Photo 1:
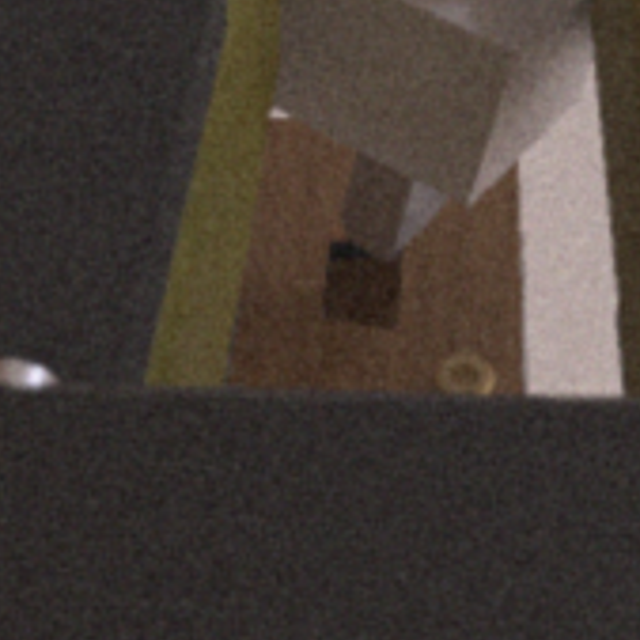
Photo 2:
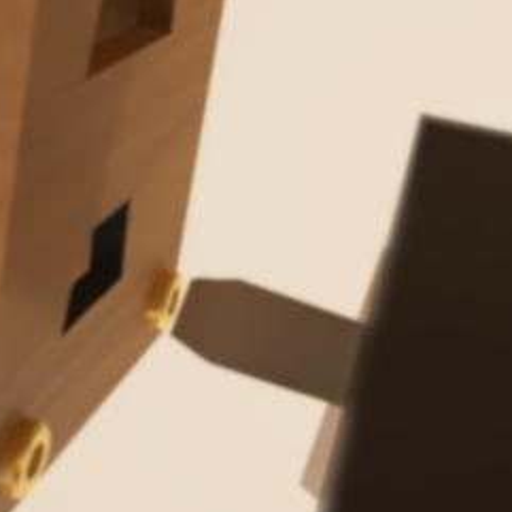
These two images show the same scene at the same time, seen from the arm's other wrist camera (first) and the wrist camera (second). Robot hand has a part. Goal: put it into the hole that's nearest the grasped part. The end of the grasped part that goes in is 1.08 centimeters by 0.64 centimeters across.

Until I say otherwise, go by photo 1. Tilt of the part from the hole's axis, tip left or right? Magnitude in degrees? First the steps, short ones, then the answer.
Tip at (384, 234)
20 mm back along its center line: (437, 52)
If it were straight, that would be at (393, 75)
The difference has a component of 43.1 px right
At about 11.32 px/mm, that's 43.1 / 11.32 = 3.8 mm
Its back end leans asin(3.8 / 20) = 11° that way, so its tip points left
Final answer: 11° left
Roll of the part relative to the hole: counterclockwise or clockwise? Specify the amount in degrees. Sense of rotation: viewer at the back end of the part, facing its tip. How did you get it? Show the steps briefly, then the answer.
Across its tip, its midline runs from (363, 223) to (405, 245)
Matched to the hole, that would run from (360, 229) to (408, 239)
So it's rolled about 28° clockwise
Final answer: 28° clockwise
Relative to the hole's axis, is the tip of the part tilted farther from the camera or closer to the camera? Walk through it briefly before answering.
Tip at (384, 234)
20 mm back along its center line: (437, 52)
If it were straight, that would be at (393, 75)
The difference has a component of 31.8 px farther from the camera
At about 7.5 px/mm, that's 31.8 / 7.5 = 4.2 mm
Its back end leans asin(4.2 / 20) = 12° that way, so its tip points closer to the camera
Final answer: closer
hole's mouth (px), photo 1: (363, 280)
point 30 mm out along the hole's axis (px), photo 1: (375, 44)
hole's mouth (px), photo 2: (99, 262)
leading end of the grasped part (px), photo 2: (182, 307)
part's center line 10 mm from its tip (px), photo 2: (308, 350)
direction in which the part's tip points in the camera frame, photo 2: [-0.90, -0.35, -0.27]
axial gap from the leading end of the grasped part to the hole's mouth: 6.7 mm
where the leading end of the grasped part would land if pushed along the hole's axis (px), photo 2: (96, 284)
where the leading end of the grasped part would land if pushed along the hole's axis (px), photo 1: (381, 282)
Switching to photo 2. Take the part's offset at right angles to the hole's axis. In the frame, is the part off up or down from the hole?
down
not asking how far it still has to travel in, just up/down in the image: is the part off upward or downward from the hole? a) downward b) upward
a
